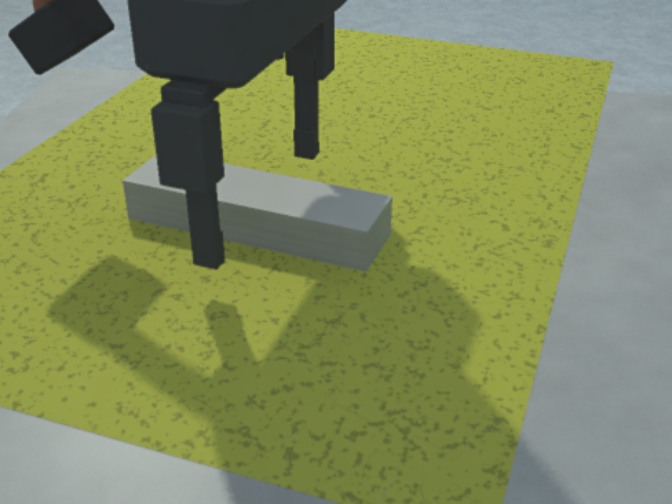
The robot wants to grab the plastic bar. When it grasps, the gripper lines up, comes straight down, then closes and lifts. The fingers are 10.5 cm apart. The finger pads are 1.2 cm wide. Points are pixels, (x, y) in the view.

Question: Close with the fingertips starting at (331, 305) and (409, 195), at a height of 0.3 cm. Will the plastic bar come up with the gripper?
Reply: Yes.
